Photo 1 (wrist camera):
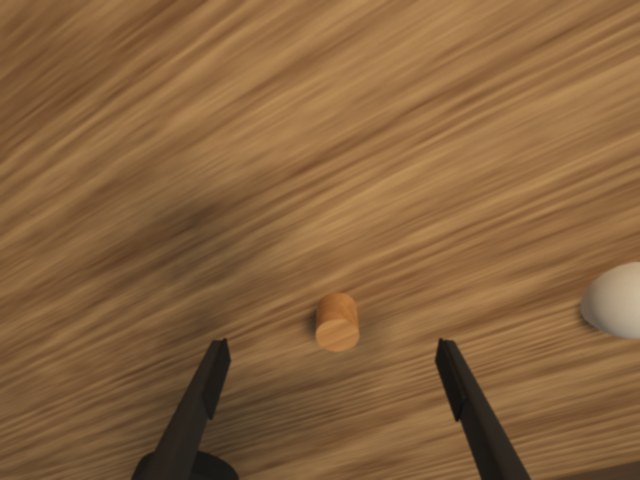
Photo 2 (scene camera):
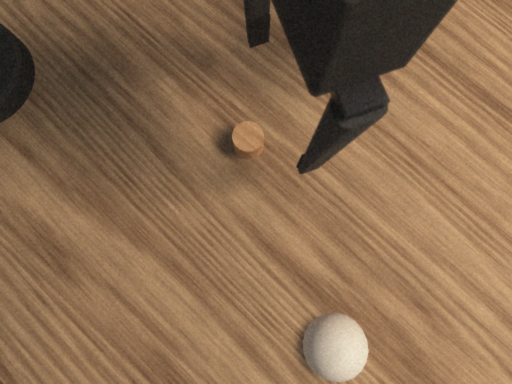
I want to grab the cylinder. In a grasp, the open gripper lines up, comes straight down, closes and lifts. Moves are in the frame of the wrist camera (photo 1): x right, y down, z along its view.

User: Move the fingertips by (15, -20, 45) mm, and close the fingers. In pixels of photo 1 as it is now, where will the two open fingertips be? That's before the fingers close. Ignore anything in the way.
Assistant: (277, 287) and (435, 287)

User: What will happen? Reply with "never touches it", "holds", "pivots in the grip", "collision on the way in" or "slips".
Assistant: never touches it

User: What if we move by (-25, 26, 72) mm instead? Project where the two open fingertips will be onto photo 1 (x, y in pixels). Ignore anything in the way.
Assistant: (219, 353) and (356, 353)

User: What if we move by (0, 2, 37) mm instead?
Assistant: (247, 331) and (412, 330)

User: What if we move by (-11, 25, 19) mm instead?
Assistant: (216, 388) and (398, 389)

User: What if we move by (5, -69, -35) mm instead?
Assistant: (214, 170) and (489, 165)

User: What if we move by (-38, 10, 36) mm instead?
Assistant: (175, 345) and (339, 345)

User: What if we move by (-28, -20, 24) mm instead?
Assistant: (186, 293) and (362, 292)

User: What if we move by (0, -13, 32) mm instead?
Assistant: (245, 304) and (415, 303)
